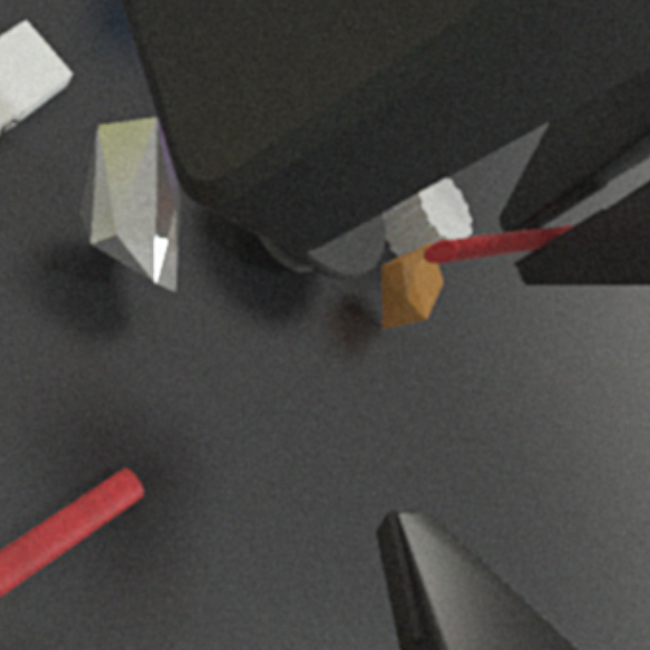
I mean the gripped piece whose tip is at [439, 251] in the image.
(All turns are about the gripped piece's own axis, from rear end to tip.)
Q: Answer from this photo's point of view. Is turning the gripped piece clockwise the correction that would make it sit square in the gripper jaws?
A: No

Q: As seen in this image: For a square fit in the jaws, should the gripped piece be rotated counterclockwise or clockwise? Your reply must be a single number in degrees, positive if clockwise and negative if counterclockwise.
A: -21.4

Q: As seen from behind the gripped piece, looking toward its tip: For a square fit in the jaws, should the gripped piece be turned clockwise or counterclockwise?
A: Clockwise
